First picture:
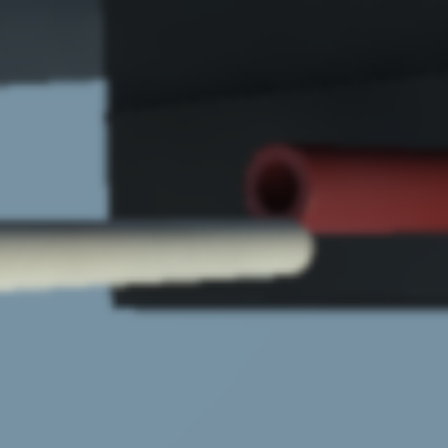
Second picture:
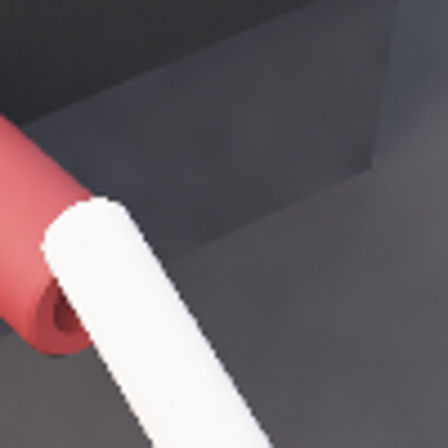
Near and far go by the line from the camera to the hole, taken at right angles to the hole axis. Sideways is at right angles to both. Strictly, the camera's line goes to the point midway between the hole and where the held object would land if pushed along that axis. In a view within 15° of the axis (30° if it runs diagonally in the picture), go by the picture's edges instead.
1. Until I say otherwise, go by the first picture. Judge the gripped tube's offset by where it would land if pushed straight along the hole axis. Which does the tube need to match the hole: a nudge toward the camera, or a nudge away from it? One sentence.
It needs a nudge away from the camera.
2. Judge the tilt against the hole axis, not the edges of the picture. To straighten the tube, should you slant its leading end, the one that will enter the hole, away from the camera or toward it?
toward
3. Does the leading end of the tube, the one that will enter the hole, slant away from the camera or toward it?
away
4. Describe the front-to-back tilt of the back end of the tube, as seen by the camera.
Leaning toward the camera
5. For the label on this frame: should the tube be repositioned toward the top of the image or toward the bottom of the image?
Top
